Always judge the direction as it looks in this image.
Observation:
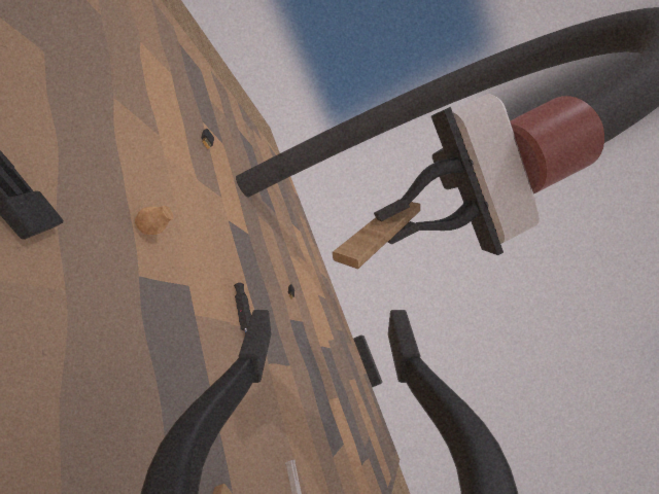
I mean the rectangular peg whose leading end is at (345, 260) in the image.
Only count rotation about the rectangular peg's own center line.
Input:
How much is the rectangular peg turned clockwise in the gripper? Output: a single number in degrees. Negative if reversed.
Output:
+26

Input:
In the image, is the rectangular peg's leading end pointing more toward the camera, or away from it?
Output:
toward
